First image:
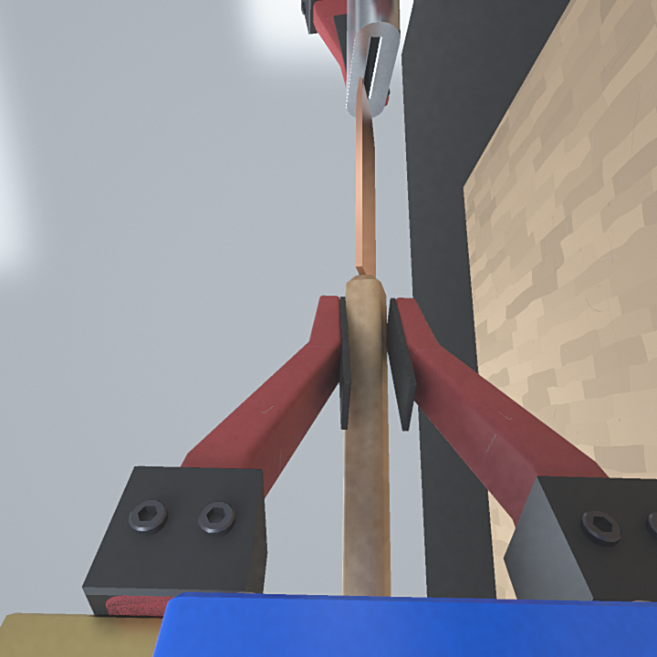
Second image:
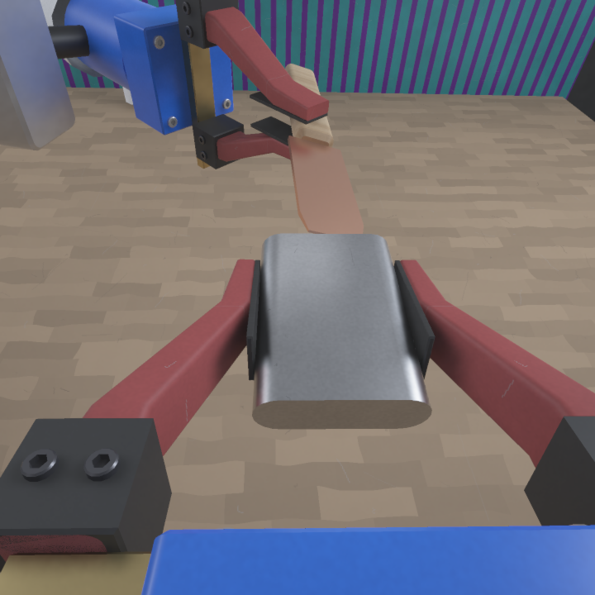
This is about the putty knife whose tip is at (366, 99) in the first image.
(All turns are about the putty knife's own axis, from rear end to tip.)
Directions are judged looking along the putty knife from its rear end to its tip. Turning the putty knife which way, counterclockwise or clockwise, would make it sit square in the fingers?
clockwise
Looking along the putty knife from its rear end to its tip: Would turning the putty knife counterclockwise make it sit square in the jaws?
no
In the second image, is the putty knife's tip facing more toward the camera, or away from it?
toward
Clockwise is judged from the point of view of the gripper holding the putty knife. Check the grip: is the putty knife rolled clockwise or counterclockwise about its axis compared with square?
counterclockwise
